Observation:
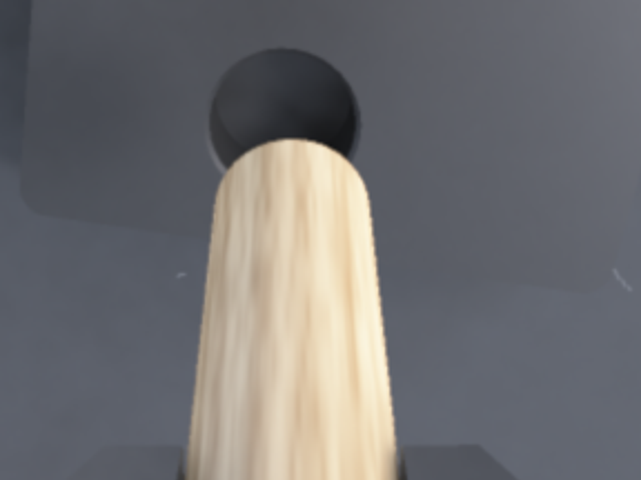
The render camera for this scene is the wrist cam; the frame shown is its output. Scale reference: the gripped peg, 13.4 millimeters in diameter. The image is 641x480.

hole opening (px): (282, 126)
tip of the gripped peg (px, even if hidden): (291, 207)
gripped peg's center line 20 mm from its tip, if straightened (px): (292, 296)
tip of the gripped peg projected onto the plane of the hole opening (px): (291, 122)
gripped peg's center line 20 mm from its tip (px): (291, 319)
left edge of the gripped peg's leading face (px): (226, 207)
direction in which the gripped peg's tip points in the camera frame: [0.00, -0.54, 0.84]
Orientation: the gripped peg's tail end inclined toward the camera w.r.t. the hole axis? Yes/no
no
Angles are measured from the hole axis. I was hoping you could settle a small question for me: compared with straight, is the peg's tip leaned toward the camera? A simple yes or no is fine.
Yes
